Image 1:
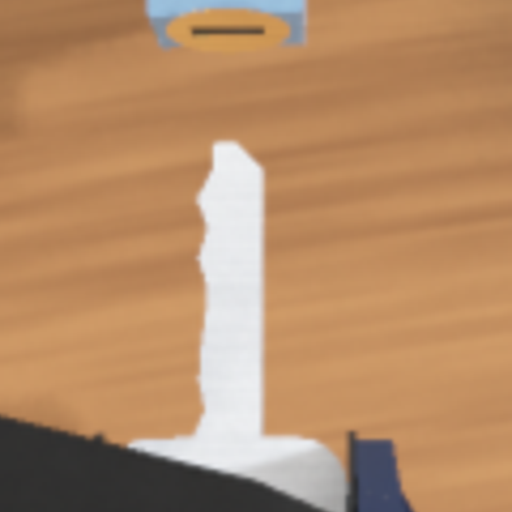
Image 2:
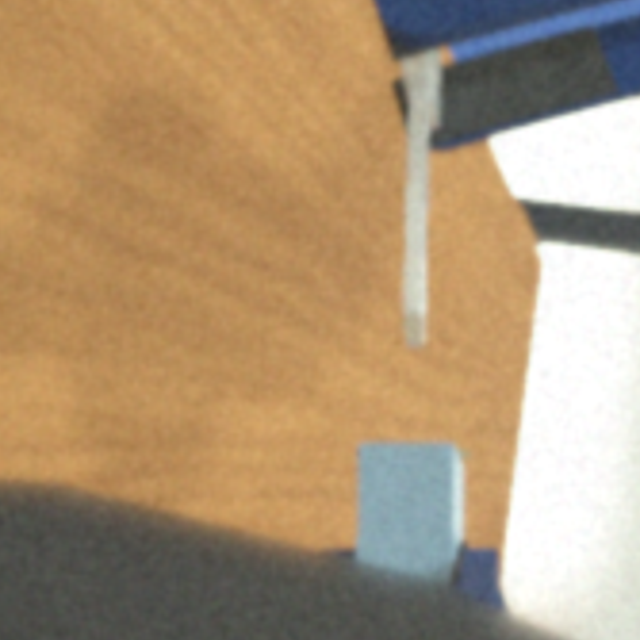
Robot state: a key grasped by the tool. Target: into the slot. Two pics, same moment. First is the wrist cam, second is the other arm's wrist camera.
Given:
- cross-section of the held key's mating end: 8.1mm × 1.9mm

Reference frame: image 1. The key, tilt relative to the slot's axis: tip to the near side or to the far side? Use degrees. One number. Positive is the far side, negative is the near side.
0
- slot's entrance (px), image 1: [228, 30]
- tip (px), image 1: [226, 145]
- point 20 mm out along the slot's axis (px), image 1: [225, 199]
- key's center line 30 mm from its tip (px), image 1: [223, 413]
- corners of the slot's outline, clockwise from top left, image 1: [190, 28], [264, 26], [265, 33], [192, 35]
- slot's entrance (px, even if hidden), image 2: [413, 453]
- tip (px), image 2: [414, 343]
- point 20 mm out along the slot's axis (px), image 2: [415, 294]
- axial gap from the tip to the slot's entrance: 13.7 mm
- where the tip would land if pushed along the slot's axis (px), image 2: [413, 453]
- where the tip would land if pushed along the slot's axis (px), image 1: [228, 30]
